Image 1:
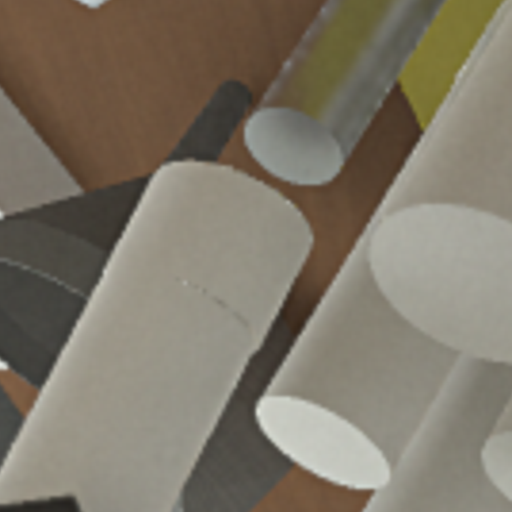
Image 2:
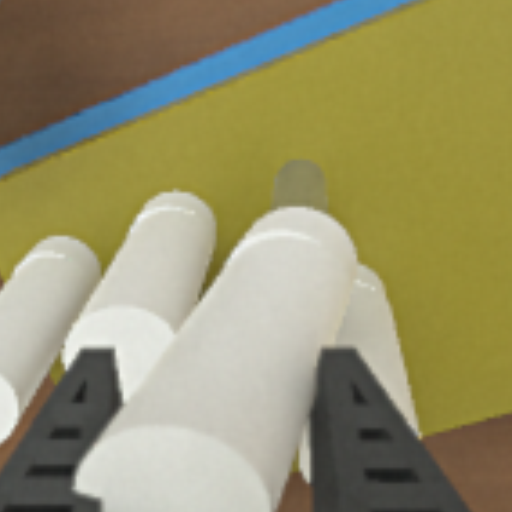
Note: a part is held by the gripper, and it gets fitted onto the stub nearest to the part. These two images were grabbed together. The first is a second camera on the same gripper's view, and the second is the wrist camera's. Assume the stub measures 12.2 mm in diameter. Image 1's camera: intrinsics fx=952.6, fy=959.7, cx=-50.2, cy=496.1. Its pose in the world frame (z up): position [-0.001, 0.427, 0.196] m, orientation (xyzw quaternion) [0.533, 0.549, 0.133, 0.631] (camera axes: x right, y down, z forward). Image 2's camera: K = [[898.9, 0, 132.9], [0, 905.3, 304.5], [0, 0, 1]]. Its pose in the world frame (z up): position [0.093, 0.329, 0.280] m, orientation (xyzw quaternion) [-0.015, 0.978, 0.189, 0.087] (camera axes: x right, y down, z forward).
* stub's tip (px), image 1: x=292, y=147
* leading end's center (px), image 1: x=231, y=210
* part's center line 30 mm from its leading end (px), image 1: x=113, y=436
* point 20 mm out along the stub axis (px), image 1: x=206, y=280
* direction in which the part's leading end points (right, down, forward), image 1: [0.47, -0.88, 0.04]
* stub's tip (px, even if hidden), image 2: x=298, y=256
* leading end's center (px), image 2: x=298, y=263
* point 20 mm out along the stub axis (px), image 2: x=297, y=295
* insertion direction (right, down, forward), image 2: [0.18, -0.37, 0.91]
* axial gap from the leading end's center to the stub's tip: 10.3 mm
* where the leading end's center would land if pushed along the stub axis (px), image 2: x=298, y=244
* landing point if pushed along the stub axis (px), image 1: x=275, y=144

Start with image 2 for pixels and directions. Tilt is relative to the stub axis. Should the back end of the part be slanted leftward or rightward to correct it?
It should be slanted rightward.

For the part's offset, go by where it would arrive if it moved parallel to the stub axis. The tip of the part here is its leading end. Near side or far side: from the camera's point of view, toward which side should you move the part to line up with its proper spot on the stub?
Far side

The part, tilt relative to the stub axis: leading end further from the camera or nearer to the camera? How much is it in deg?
nearer, 1 degree
